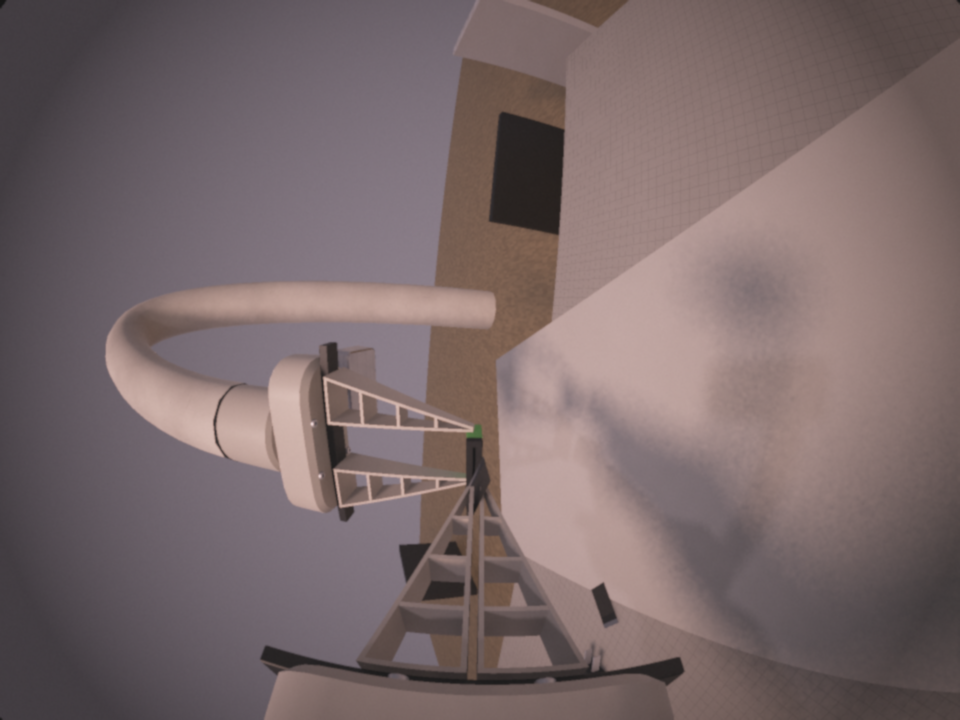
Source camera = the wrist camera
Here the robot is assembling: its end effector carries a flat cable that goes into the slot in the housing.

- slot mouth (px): [474, 466]
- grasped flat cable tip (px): [474, 475]
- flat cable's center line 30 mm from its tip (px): [477, 497]
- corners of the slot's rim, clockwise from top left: [473, 447], [475, 447], [474, 484], [472, 484]
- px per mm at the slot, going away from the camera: 1.6
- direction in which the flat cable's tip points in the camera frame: [-0.07, -0.01, 1.00]
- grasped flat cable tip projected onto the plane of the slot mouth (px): [473, 462]
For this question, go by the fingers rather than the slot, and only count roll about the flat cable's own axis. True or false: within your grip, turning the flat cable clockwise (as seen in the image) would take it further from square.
True
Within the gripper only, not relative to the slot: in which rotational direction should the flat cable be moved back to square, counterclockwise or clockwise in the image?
Counterclockwise
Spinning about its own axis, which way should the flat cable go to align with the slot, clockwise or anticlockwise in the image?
It should go anticlockwise.
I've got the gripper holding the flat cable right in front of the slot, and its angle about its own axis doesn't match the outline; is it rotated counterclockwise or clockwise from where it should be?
It's rotated 24° clockwise from where it should be.
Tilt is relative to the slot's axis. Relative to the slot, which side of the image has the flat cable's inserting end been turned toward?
Left
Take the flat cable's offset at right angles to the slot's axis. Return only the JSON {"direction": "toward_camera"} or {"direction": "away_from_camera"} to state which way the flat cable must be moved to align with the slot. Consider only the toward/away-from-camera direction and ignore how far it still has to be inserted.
{"direction": "away_from_camera"}
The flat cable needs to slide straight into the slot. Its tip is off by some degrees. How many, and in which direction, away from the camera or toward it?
12 degrees, away from the camera.
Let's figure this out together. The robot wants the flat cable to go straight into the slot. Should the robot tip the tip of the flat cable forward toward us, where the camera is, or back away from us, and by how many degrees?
Forward toward us, 12 degrees.
